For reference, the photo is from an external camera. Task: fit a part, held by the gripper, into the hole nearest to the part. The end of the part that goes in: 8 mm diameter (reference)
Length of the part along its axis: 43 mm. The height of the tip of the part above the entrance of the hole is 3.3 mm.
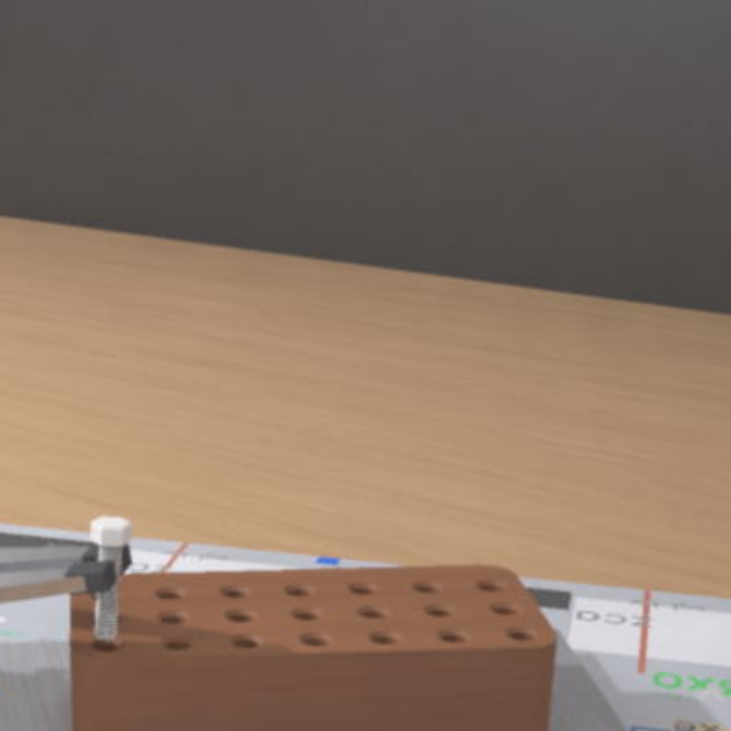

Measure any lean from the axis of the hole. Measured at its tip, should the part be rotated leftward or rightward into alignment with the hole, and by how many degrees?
Rightward, 4°
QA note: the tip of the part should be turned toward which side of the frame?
Right
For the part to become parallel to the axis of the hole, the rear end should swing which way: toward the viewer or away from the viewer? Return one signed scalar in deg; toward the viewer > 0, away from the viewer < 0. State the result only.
+2
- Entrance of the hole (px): [107, 644]
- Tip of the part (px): [105, 635]
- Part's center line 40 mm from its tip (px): [111, 530]
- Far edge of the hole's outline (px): [107, 639]
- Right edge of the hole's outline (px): [120, 644]
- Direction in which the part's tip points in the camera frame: [-0.06, 0.94, 0.34]
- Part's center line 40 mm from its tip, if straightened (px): [103, 531]
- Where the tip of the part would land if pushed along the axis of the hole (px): [105, 644]
